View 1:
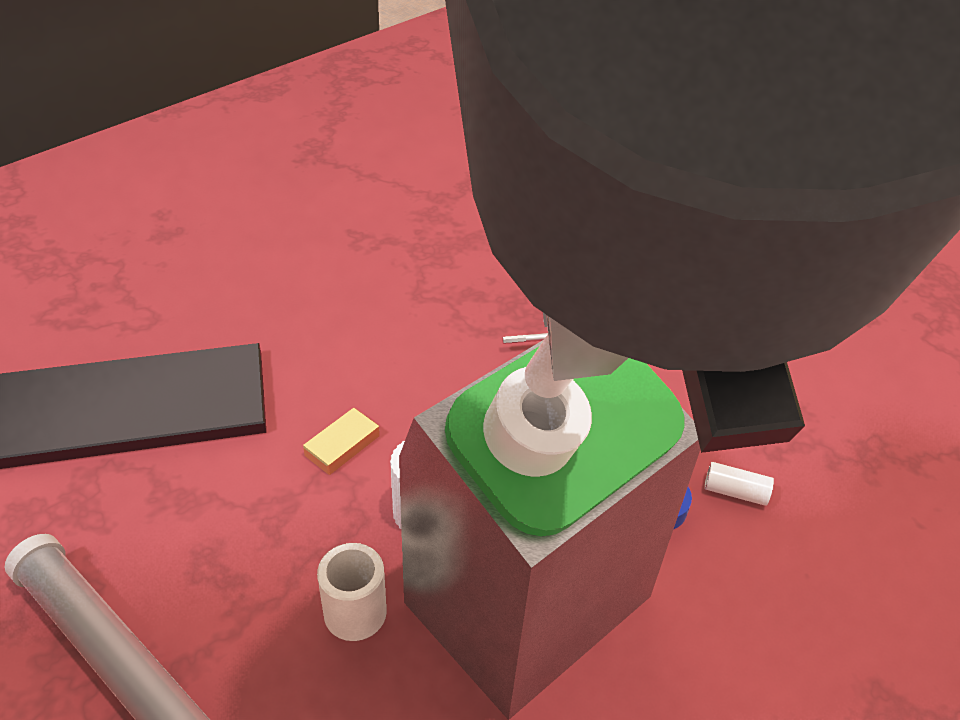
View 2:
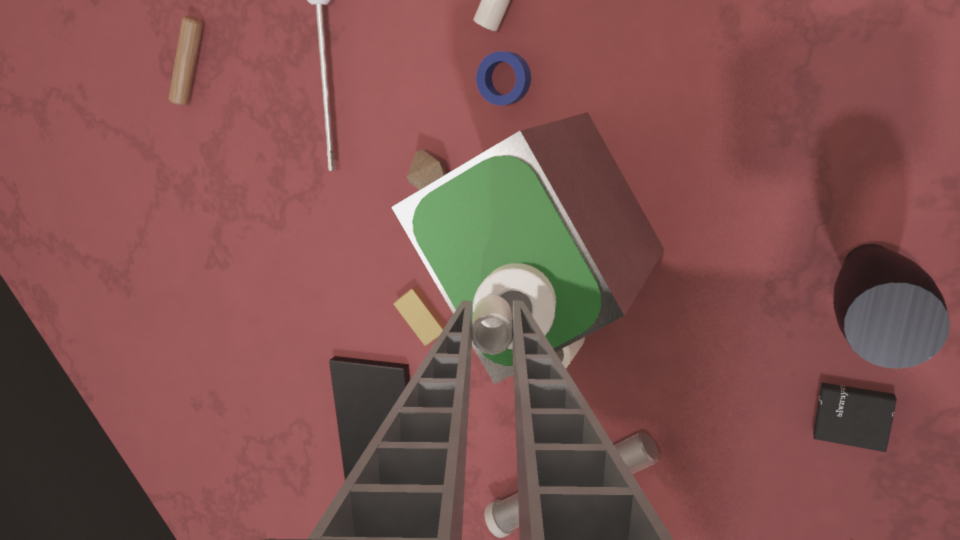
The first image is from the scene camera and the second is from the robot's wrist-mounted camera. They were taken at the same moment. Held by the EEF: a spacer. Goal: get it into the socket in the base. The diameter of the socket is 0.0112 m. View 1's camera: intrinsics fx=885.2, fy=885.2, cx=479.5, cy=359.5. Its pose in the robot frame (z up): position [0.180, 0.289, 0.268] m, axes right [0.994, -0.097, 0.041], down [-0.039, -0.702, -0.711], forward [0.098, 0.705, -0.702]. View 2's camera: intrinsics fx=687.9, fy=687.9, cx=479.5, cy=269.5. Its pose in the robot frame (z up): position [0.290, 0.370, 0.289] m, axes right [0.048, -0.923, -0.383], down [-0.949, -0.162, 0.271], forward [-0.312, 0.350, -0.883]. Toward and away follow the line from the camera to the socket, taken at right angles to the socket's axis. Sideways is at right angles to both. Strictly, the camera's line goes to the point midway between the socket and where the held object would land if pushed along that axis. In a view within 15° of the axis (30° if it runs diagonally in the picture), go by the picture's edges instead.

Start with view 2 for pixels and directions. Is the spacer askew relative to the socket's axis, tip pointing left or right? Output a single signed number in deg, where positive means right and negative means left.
-6.3
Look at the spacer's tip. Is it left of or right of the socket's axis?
left
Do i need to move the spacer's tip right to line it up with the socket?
yes
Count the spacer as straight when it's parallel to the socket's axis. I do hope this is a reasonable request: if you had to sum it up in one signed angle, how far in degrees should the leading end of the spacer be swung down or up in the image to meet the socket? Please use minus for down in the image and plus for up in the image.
-2.0°
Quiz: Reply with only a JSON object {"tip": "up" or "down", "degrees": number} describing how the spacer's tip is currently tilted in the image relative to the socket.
{"tip": "up", "degrees": 2.0}
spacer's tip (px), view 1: [546, 377]
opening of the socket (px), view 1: [545, 408]
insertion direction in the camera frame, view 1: [-0.24, 0.51, 0.83]
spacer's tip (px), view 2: [492, 313]
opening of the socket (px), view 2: [513, 309]
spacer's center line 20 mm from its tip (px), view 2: [492, 331]
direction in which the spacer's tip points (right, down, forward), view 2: [0.02, -0.17, 0.99]
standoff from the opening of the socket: 5 mm
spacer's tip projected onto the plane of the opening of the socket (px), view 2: [494, 309]
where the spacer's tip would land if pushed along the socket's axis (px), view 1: [539, 387]
